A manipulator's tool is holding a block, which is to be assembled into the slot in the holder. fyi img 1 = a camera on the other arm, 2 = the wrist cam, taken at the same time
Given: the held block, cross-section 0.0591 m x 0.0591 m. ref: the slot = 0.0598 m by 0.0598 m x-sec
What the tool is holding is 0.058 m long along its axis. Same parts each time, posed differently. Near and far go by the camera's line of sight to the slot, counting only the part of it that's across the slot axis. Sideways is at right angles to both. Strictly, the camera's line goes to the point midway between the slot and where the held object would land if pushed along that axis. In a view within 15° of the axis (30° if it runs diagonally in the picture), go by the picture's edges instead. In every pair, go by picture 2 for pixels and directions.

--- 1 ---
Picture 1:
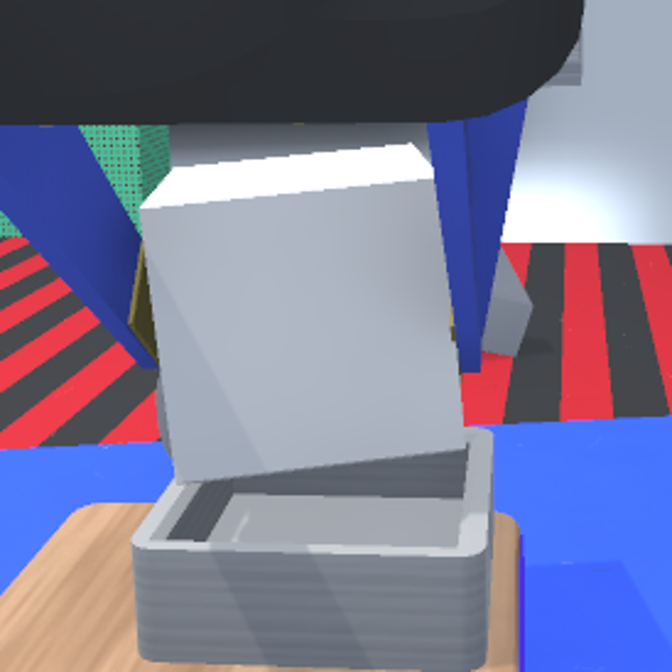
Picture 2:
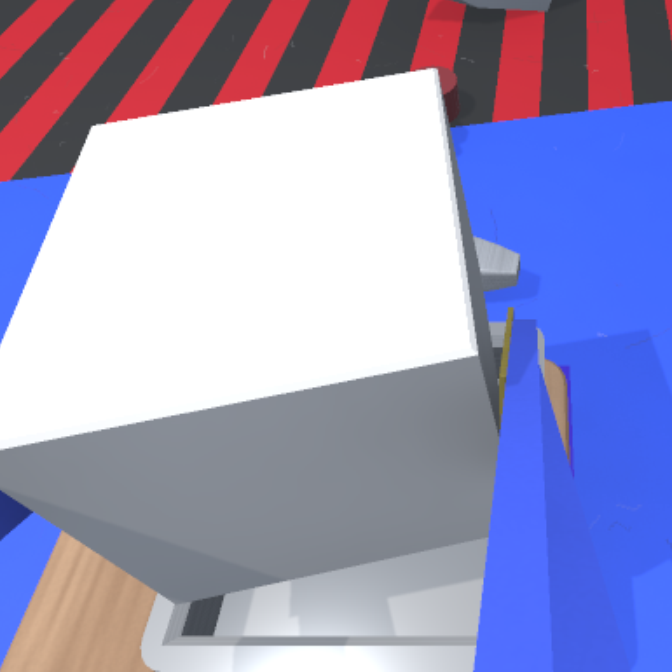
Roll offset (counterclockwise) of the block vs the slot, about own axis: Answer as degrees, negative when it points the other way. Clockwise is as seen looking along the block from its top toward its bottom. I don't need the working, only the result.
+10
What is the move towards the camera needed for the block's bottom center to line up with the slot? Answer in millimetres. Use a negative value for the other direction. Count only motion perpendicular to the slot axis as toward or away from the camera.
+6.9
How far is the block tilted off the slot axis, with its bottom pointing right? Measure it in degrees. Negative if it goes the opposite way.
+4
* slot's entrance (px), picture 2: (372, 467)
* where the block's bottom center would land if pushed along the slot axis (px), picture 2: (363, 438)

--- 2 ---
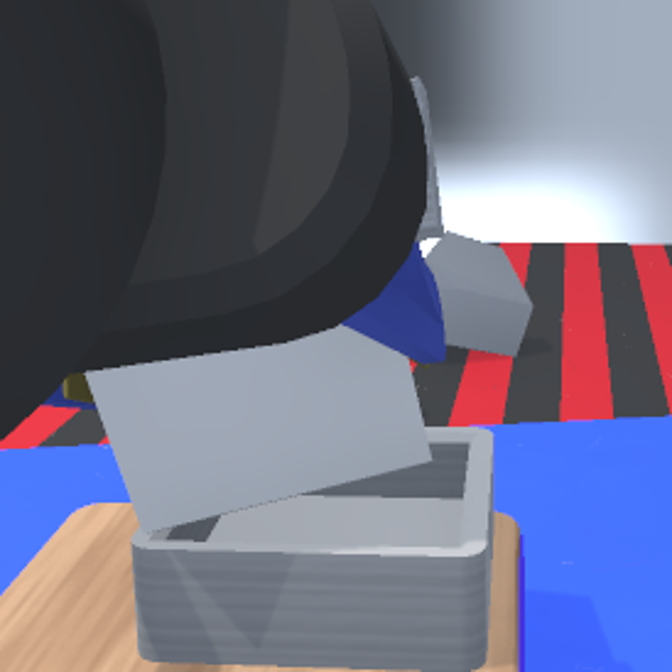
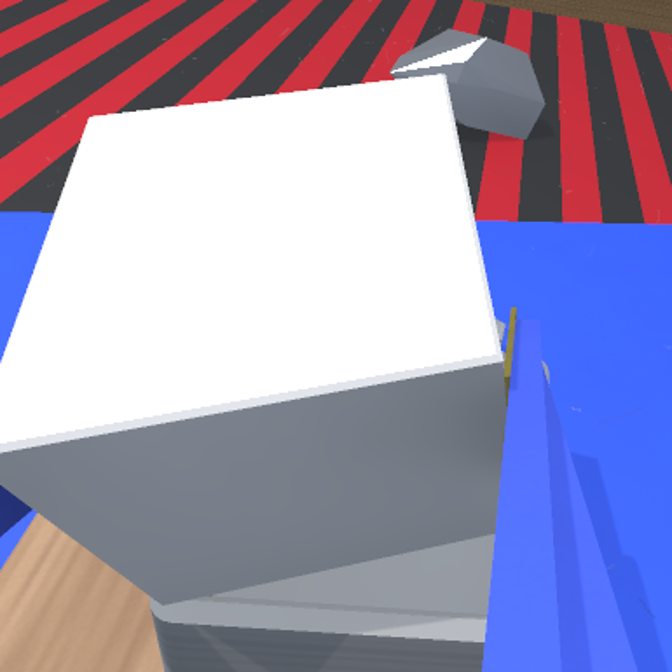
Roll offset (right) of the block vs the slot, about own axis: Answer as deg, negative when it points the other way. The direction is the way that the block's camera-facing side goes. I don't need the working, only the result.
+12
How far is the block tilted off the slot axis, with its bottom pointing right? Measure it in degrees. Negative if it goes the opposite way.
+11
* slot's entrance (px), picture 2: (389, 458)
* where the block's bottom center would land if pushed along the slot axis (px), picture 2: (340, 457)

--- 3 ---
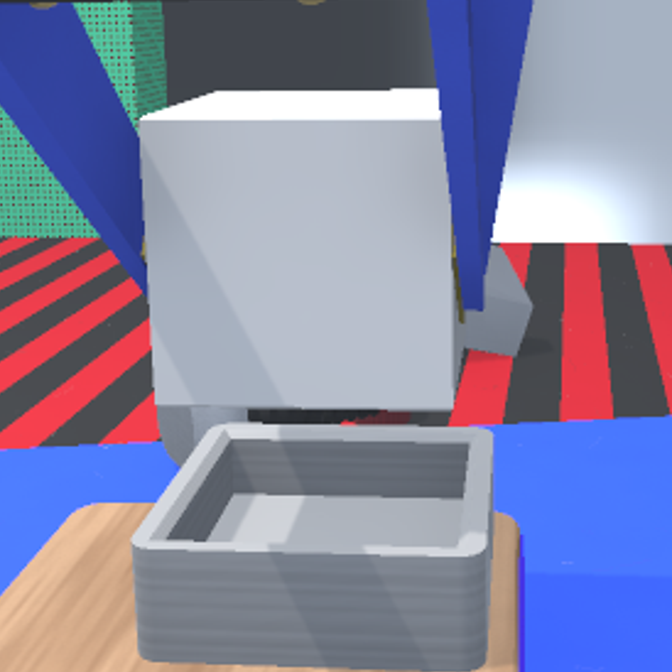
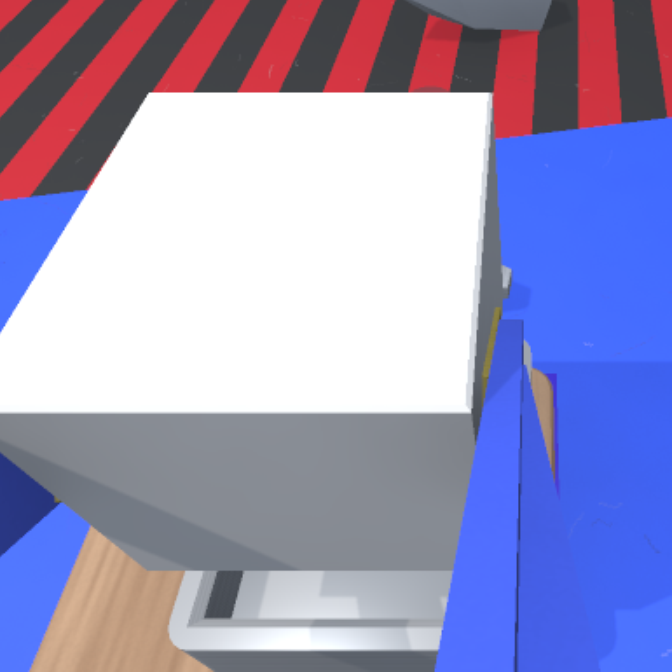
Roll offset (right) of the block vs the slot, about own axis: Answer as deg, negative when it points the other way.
0
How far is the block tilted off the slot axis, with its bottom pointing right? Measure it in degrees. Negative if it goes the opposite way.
0
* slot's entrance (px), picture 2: (374, 468)
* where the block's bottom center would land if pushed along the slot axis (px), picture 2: (373, 468)
